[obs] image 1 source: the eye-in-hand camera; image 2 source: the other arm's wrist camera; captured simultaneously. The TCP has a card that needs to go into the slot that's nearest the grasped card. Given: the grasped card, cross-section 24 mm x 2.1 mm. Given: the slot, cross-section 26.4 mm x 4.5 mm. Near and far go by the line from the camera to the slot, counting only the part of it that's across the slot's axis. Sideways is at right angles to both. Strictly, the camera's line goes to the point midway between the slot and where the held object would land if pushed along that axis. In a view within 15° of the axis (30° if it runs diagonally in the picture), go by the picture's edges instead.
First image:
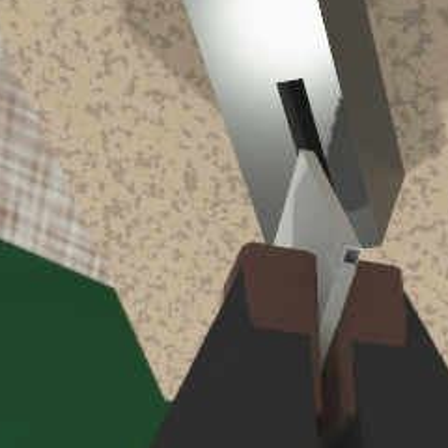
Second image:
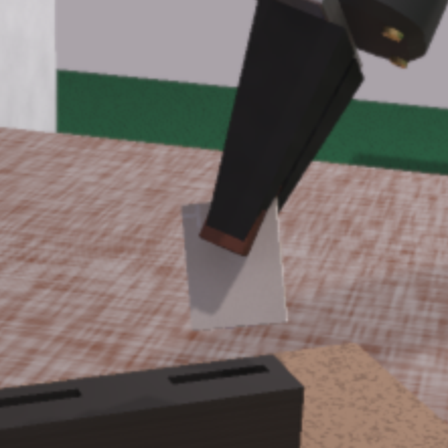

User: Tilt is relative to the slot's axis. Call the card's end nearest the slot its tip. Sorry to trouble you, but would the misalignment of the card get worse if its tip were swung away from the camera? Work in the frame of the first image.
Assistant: Yes

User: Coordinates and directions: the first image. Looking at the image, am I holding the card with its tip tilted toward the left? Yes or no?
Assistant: Yes

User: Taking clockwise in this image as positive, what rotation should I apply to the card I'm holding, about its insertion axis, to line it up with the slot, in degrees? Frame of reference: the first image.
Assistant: -31°

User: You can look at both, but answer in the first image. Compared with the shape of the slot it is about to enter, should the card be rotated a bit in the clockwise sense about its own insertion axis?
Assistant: No

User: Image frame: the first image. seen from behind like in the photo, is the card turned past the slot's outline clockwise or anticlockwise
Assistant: clockwise

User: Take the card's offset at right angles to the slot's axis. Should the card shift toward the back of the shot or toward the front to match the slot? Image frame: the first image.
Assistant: Toward the front

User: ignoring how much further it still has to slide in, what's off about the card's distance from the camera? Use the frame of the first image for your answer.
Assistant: it's too far

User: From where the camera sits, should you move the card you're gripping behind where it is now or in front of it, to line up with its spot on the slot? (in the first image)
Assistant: In front
